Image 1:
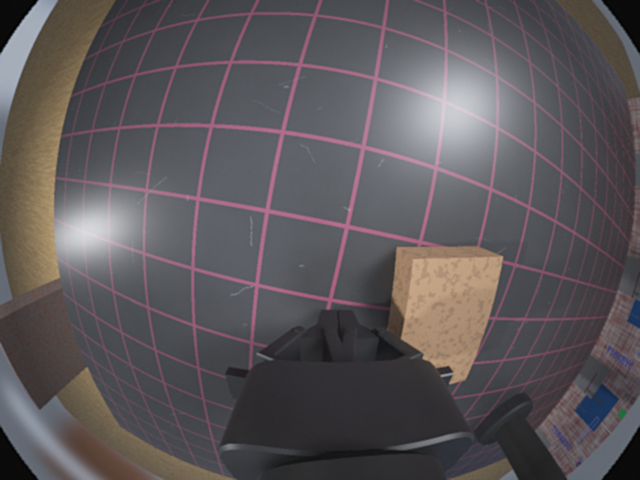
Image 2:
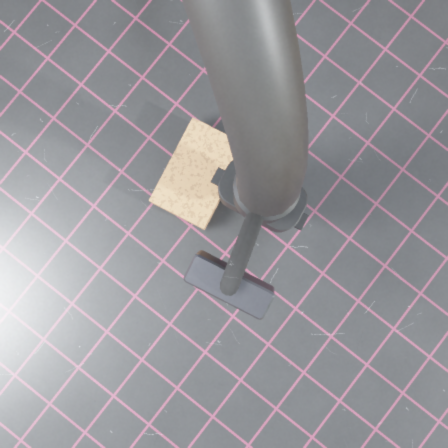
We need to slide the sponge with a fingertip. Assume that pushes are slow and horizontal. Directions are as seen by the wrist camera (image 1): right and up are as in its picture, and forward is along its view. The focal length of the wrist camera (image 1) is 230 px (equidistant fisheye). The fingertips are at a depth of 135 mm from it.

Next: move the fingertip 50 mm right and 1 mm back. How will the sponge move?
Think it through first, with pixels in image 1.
The push goes from (336, 321) to (413, 317).
In image 1, it goes mostly right.
The center of mass is at (438, 323). Projected to the push's height, it's at (433, 316).
The push's line passes through the center of mass.
Pushing right, through the center of mass, slides it with almost no turn.
Answer: It slides along with almost no turn.
